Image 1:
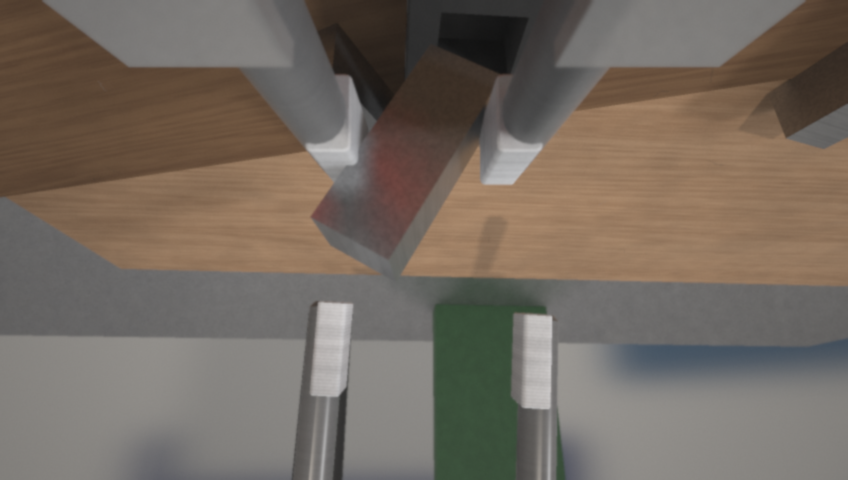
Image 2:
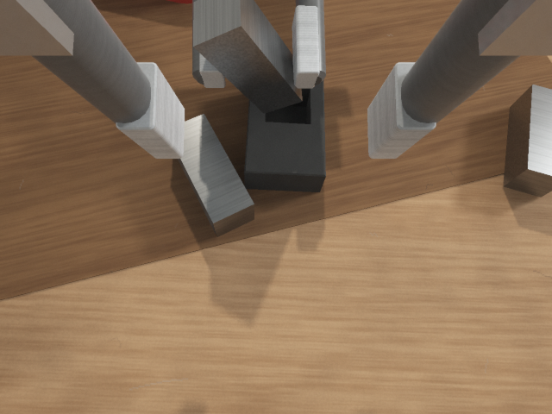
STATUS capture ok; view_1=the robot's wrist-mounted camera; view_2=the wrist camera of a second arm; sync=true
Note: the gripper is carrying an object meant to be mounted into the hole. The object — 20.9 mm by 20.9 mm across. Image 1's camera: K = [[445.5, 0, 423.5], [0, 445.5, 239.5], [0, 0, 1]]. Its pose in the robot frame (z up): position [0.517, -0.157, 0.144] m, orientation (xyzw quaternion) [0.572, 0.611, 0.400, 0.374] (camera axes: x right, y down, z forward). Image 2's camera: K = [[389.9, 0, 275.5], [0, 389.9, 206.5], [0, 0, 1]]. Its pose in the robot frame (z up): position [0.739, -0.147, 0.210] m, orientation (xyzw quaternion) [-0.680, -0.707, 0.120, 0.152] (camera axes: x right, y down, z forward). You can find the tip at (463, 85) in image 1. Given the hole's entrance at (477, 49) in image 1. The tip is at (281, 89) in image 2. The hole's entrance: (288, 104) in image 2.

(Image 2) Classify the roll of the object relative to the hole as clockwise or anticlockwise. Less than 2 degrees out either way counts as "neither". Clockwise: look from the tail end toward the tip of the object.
anticlockwise

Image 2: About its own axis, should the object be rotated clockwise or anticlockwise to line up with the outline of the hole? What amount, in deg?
clockwise, 4 degrees

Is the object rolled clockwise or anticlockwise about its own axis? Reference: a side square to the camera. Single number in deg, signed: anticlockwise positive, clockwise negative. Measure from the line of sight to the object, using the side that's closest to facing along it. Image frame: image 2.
-31

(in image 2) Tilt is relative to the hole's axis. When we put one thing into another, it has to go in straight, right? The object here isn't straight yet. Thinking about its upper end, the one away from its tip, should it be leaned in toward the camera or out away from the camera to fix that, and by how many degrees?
Out away from the camera, 10 degrees.

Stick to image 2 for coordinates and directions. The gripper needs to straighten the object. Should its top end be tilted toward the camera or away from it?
away

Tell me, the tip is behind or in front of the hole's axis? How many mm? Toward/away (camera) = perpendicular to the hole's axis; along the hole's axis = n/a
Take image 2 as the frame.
in front, 1 mm

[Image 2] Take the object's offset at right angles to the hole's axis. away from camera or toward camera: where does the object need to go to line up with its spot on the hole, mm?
away from camera, 1 mm

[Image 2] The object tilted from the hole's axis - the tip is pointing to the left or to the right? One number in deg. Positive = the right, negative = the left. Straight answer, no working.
29

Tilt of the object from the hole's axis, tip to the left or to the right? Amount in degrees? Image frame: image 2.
right, 29 degrees
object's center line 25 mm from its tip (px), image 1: (419, 154)
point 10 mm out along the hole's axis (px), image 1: (479, 76)
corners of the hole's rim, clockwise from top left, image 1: (441, 12), (529, 17), (508, 81), (433, 77)
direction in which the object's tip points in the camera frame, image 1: [0.50, -0.83, 0.27]
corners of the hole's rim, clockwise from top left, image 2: (266, 84), (310, 87), (310, 124), (265, 121)
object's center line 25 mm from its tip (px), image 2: (256, 60)
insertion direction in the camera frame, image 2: [-0.05, 0.38, 0.92]
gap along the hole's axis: 13 mm
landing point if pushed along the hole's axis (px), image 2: (279, 105)
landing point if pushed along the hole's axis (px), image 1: (461, 51)

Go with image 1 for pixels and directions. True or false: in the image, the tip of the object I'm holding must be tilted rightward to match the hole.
False

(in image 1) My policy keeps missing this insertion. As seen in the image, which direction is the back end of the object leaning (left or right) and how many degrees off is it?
Left, 30 degrees
